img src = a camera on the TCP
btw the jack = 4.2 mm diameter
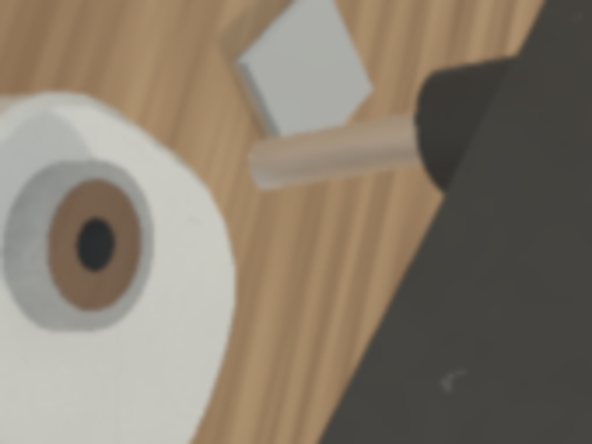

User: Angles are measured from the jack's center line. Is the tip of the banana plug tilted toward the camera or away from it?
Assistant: toward
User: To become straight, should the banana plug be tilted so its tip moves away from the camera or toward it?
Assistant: It should be tilted so its tip moves away from the camera.
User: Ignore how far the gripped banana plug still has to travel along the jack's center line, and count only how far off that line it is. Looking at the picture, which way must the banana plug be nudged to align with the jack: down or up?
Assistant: Down
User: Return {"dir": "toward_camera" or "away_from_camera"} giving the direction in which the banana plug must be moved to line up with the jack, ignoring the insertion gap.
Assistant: {"dir": "toward_camera"}
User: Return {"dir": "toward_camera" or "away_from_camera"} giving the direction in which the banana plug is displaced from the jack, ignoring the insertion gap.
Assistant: {"dir": "away_from_camera"}
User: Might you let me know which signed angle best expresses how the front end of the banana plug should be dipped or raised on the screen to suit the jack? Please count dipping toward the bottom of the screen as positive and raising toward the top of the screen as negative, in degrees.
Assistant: -5°
